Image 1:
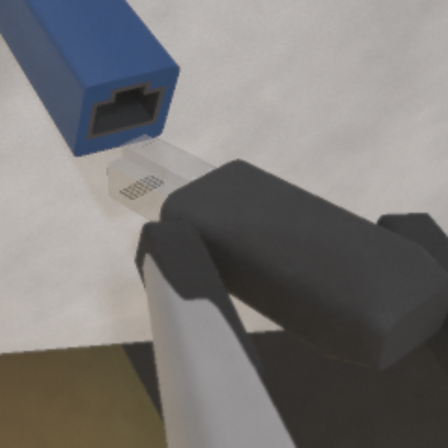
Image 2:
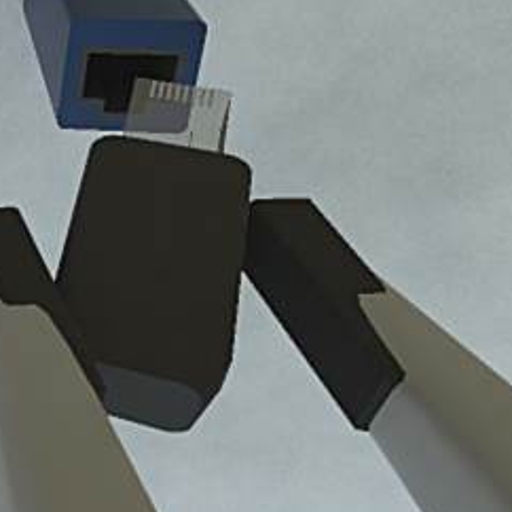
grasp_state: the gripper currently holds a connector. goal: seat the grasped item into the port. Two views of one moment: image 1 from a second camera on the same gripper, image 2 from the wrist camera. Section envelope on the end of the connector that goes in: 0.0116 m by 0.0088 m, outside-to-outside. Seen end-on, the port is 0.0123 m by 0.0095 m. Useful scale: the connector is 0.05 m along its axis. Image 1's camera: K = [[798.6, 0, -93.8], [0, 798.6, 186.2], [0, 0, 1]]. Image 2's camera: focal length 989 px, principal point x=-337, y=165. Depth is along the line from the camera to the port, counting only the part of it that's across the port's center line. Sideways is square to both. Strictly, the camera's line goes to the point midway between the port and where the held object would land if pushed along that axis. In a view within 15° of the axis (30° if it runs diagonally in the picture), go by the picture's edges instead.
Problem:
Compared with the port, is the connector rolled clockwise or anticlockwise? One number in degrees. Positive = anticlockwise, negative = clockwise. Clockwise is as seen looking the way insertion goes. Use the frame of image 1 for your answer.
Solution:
0
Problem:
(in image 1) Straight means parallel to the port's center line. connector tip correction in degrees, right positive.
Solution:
21
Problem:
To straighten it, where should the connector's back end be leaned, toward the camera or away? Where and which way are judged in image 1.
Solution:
It should be leaned away from the camera.
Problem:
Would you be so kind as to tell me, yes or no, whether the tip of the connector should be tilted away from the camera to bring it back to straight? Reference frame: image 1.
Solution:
No
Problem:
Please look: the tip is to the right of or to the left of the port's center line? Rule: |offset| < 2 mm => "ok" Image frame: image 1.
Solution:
left
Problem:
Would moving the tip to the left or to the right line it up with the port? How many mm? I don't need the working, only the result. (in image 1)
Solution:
right, 4.0 mm
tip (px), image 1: x=132, y=166
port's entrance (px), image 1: x=125, y=113
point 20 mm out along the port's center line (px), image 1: x=180, y=192
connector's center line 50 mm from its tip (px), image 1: x=417, y=325
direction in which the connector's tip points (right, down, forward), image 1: [-0.50, -0.42, 0.76]
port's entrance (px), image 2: x=129, y=77
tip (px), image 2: x=178, y=102
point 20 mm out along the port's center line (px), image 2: x=158, y=135
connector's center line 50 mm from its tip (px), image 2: x=123, y=394
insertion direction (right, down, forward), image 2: [0.22, -0.45, 0.86]
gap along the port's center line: 11.4 mm
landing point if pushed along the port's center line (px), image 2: x=160, y=71
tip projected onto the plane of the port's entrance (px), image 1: x=103, y=122
